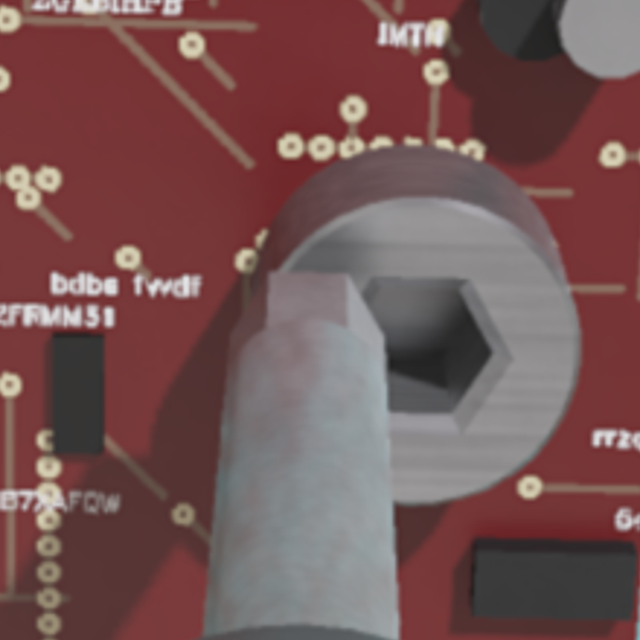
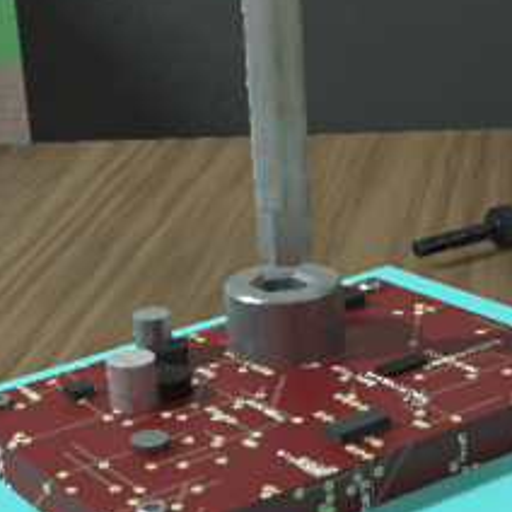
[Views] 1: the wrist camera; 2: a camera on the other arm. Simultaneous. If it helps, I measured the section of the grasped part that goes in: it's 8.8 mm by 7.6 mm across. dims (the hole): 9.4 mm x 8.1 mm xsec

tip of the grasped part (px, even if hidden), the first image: (307, 332)
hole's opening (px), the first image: (417, 357)
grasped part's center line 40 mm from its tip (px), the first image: (300, 635)
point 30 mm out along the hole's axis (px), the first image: (449, 564)
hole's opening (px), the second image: (282, 280)
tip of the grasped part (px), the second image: (286, 260)
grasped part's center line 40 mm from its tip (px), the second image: (272, 18)
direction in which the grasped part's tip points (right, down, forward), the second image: [0.10, 0.96, 0.26]
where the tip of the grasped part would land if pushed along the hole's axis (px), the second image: (289, 296)
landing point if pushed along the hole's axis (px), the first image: (305, 296)

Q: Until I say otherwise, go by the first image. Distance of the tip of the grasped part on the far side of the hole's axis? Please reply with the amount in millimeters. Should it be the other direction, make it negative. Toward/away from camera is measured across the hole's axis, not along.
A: -4.6

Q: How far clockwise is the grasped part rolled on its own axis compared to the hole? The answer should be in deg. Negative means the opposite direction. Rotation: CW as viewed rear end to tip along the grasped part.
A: -1

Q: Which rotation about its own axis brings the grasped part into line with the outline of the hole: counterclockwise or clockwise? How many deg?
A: clockwise, 1 degree

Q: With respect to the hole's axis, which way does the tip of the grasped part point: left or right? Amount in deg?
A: right, 1 degree

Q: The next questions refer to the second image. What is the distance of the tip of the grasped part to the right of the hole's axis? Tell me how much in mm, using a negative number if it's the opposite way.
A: +1.0

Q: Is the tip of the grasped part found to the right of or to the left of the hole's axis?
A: right
